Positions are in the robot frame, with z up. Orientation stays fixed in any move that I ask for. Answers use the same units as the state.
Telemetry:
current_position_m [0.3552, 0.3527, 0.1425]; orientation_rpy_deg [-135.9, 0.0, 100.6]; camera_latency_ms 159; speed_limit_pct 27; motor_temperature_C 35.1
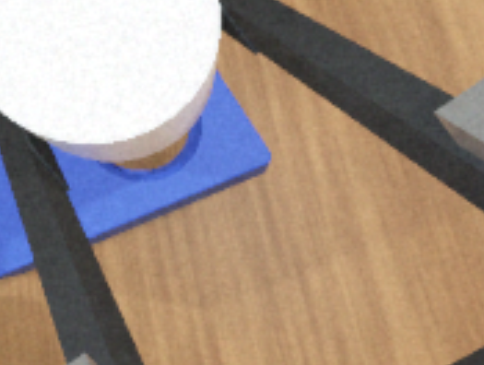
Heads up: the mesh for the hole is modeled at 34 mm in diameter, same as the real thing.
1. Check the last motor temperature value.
35.1 C
